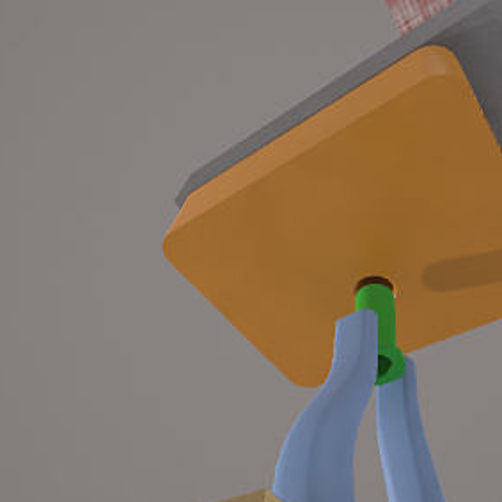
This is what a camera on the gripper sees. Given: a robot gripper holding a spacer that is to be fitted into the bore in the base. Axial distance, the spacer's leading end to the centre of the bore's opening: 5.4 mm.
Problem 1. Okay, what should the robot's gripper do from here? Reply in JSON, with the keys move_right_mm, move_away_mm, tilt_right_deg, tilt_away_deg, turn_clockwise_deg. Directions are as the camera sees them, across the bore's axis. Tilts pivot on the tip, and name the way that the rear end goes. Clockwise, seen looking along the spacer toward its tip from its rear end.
{"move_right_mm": 0.0, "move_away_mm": 1.6, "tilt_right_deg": 0, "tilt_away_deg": 0, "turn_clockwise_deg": 0}

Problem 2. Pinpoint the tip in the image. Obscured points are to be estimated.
(375,298)

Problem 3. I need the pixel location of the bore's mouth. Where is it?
(375,292)

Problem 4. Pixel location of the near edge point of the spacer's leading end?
(375,283)

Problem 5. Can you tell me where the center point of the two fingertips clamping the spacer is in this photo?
(376,341)

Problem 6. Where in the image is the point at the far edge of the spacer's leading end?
(375,312)

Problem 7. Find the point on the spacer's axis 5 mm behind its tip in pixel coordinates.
(375,308)

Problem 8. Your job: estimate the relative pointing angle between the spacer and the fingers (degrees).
1°

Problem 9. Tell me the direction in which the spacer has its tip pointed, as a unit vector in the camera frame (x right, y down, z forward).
[0.09, -0.62, 0.78]

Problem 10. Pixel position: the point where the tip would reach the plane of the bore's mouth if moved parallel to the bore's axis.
(375,288)

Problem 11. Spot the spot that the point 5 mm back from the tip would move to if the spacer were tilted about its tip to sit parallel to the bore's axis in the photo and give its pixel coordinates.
(375,308)

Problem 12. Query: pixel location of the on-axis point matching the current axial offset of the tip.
(375,302)
